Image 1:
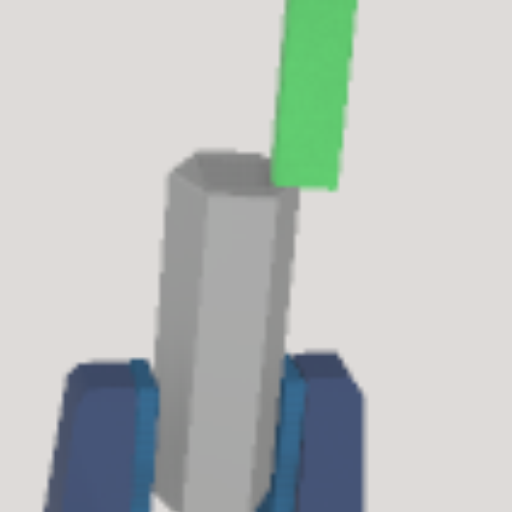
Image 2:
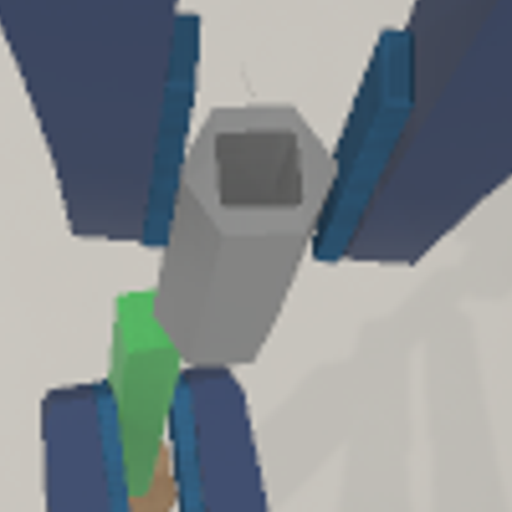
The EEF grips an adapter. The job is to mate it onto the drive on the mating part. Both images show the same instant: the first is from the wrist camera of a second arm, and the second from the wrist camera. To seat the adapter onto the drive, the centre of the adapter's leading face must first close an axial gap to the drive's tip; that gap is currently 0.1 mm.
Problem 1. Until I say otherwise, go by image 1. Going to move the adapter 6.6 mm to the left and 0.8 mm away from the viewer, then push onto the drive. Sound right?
No. That move goes the wrong way. Turn the adapter 7 degrees anticlockwise, as seen from its rear end. Shift the adapter 6.6 mm to the right and 0.8 mm away from the viewer. Then slide it straight on.
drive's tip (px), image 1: (303, 175)
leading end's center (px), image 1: (235, 172)
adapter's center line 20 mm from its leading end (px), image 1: (219, 355)
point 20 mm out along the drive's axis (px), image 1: (285, 358)
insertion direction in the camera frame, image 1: [0.07, -0.97, -0.22]
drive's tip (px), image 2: (151, 319)
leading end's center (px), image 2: (216, 312)
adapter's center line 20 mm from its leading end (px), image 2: (238, 238)
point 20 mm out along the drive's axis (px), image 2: (164, 246)
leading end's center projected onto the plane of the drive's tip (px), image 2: (216, 313)
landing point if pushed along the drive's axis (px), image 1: (235, 171)
